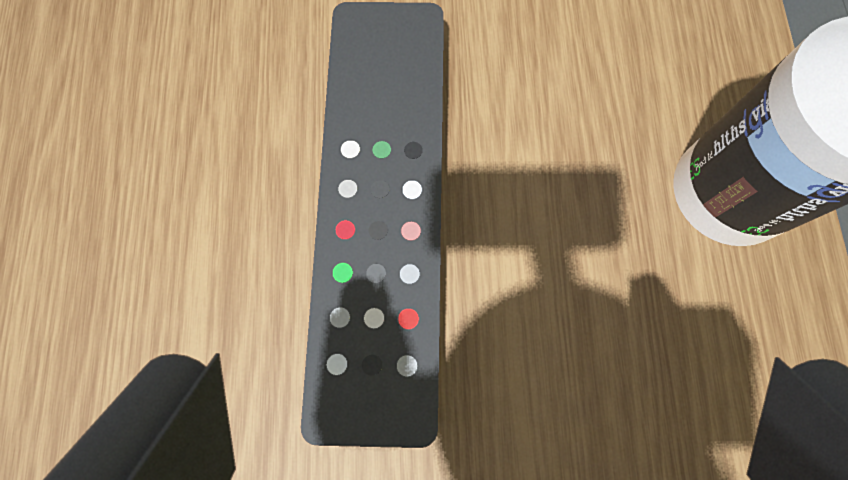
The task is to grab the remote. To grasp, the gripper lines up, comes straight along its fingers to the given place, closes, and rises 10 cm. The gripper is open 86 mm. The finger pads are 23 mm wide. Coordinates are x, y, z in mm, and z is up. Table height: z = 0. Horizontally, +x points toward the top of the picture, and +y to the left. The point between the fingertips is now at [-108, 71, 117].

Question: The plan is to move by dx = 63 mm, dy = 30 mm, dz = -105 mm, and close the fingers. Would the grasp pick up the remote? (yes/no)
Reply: yes

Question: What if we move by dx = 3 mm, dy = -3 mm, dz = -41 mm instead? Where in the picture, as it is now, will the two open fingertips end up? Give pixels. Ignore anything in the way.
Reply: [302, 391] and [667, 394]

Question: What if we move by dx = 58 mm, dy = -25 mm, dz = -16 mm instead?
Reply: [391, 133] and [788, 134]

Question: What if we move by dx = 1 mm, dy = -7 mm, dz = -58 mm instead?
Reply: [331, 401] and [657, 404]
